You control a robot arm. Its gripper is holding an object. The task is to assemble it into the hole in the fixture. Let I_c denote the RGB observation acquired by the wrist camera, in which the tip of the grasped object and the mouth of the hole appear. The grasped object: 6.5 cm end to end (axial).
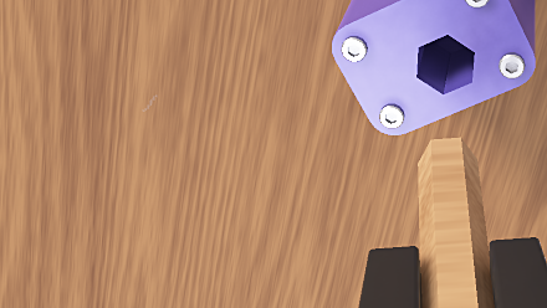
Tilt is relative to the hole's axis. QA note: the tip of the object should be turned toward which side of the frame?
Right

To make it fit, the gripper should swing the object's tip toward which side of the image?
Right

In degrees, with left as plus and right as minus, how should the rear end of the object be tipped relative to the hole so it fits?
+6°

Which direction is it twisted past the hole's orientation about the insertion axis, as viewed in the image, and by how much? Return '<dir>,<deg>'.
clockwise,23

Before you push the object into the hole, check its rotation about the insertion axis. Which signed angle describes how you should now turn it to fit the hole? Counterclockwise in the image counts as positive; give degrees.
+23°

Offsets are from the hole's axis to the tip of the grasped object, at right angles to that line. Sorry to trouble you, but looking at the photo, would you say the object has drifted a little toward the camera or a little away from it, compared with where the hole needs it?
away

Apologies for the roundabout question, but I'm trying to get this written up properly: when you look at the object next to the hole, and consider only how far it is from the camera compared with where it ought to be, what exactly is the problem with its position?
It's too far from the camera

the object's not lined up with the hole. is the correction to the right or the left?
to the left

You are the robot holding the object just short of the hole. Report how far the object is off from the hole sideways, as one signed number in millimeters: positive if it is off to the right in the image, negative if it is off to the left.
+4.1 mm

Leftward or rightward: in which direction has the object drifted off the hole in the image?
Rightward
